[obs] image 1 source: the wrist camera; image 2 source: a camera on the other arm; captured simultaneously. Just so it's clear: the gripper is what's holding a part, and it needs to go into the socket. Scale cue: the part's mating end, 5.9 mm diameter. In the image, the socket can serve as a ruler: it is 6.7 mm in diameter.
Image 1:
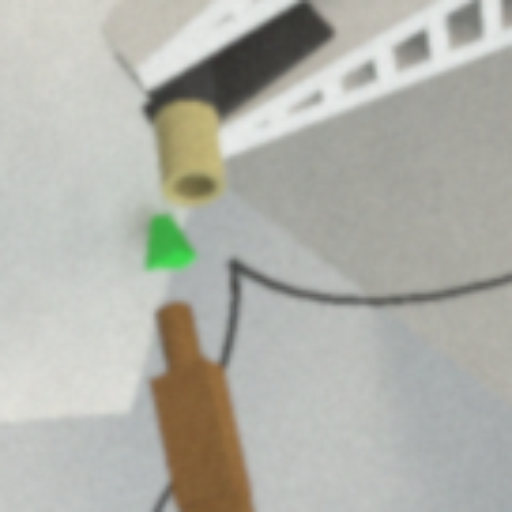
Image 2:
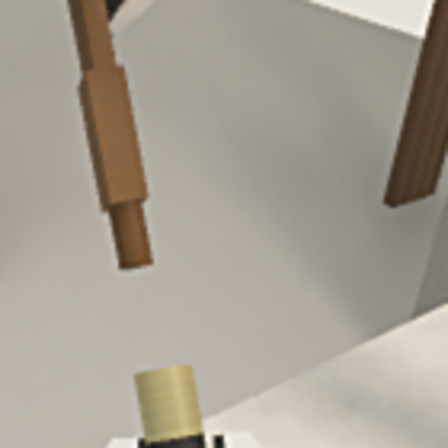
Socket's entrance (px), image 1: (193, 188)
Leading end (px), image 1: (173, 310)
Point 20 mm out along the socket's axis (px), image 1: (207, 310)
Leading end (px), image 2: (136, 267)
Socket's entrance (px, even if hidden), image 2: (162, 369)
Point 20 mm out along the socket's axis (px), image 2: (141, 248)
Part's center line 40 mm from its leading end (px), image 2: (89, 20)
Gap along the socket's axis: 18.2 mm
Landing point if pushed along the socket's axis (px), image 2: (155, 373)
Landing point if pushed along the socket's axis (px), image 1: (161, 202)
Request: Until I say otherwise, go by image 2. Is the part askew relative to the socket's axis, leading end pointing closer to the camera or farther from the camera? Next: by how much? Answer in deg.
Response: Farther, 6 degrees
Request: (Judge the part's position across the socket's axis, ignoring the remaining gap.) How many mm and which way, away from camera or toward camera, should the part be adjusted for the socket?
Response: 5.6 mm toward the camera.
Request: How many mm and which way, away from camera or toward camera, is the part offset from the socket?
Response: 5.6 mm away from the camera.
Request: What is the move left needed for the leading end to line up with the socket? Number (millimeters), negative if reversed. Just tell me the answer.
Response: -1.3
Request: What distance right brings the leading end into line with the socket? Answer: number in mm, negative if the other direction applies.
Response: +1.3
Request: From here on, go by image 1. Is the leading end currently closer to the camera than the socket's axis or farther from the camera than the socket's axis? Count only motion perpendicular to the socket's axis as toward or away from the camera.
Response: Farther
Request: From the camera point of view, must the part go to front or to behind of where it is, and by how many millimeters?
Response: To front, 2.8 mm
